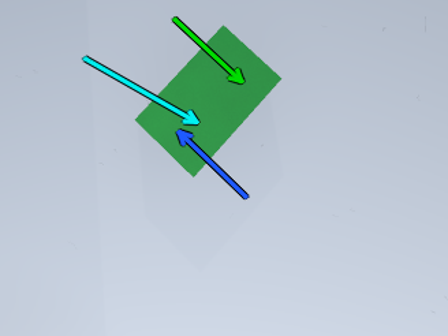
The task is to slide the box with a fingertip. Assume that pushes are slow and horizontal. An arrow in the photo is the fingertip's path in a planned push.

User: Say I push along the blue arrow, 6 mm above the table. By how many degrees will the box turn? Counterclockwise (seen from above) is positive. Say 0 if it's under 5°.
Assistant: -51
